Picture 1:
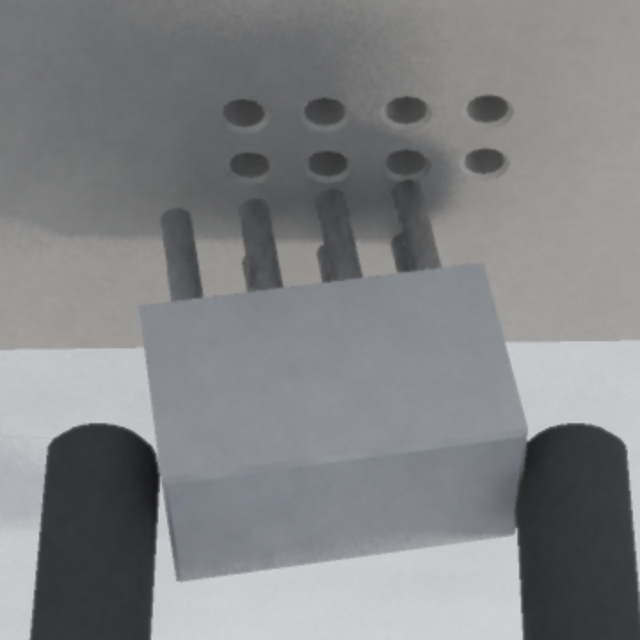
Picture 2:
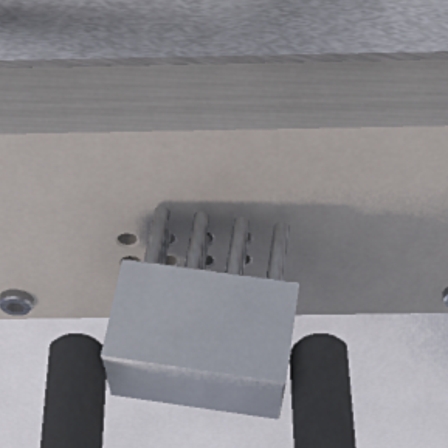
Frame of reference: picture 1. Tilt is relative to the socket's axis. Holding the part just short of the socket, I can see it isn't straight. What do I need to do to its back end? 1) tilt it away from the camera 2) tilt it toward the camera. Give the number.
1
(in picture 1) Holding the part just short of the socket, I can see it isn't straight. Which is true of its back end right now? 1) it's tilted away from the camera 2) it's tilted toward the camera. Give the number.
2
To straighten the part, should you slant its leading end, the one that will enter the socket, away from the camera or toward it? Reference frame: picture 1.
toward
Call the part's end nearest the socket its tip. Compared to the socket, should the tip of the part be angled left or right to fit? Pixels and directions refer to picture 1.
Right.
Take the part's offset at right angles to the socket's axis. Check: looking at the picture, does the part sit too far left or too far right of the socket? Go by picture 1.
Too far left
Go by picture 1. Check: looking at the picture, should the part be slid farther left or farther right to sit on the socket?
Farther right
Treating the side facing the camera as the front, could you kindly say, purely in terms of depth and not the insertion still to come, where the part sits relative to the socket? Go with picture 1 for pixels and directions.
Behind it
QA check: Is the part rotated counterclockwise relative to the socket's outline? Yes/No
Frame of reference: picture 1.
No
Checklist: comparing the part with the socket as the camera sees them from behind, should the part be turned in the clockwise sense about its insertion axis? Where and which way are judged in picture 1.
No
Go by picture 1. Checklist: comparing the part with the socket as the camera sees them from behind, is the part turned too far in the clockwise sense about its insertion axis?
Yes
